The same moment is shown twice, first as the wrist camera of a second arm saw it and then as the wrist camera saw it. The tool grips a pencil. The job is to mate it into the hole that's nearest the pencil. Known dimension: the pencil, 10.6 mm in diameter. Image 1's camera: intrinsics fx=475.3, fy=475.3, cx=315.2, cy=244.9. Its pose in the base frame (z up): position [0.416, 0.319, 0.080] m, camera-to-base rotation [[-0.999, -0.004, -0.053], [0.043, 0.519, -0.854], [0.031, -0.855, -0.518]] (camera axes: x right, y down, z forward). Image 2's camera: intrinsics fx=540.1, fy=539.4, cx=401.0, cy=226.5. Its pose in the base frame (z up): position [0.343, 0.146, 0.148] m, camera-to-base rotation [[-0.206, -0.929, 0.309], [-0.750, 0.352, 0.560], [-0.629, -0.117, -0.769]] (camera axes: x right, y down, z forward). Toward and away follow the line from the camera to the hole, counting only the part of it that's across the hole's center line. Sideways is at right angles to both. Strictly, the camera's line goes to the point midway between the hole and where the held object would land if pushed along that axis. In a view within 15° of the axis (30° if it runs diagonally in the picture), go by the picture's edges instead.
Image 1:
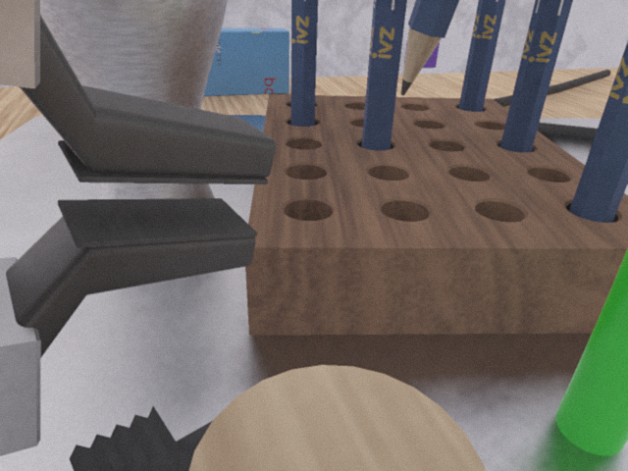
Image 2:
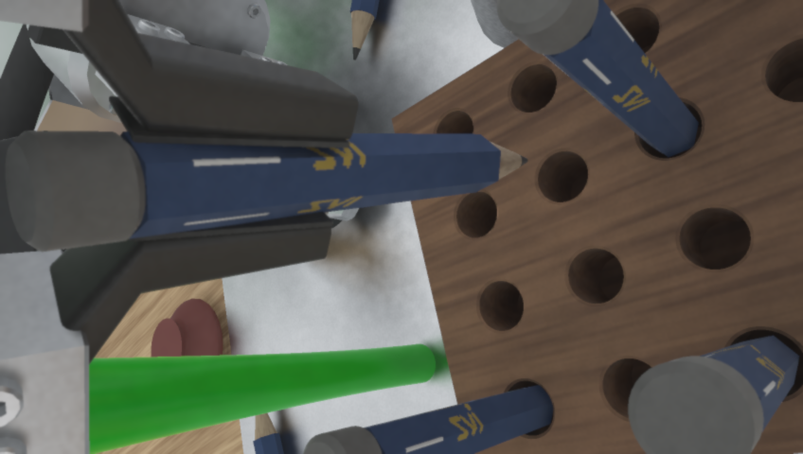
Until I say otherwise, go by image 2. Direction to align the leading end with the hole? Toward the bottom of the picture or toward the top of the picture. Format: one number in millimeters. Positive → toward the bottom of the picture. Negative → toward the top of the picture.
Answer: -0.2

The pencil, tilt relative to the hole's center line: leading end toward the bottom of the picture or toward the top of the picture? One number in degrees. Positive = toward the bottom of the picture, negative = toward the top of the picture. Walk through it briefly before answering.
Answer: Leading end at (525, 160)
50 mm back along its center line: (345, 172)
If it were straight, that would be at (357, 82)
The difference has a component of 86.1 px toward the bottom of the picture
At about 7.38 px/mm, that's 86.1 / 7.38 = 11.7 mm
Its tail end leans asin(11.7 / 50) = 14° that way, so its leading end points toward the top of the picture
=> -14

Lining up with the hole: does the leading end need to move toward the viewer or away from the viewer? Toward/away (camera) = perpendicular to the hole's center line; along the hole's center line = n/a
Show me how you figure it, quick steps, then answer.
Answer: Image 2: leading end at (525, 160), hole at (561, 176)
Image 1: leading end at (402, 95), hole at (388, 171)
Let g be the gap along the axis, d the offset away from image 2's camera, and s the offset downward in image 2
s ≈ 0.2 mm
In image 2 it looks 7.8 mm out along the axis: 0.43 g + 0.9 d = 7.8
In image 1 it looks 21.5 mm out along the axis: 0.93 g - 0.3 d - 0.21 s = 21.5
Solving: g = 22.5 mm, d = -2.1 mm
=> Away
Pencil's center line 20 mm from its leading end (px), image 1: (429, 20)
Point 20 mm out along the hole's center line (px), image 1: (396, 105)
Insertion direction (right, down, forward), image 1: [-0.03, 0.85, 0.52]
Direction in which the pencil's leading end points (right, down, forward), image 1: [-0.24, 0.76, 0.60]
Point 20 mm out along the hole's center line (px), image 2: (523, 158)
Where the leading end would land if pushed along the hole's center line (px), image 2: (568, 180)
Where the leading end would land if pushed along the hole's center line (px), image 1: (393, 169)

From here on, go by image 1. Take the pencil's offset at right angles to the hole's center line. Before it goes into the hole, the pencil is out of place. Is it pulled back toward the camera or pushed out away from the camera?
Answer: Pushed out

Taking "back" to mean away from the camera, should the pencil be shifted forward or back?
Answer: forward

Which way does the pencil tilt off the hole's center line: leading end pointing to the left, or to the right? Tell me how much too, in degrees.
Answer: Left, 13 deg

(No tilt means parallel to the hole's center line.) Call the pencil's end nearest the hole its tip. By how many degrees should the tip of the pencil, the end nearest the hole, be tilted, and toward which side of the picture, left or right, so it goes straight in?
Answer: 13° to the right
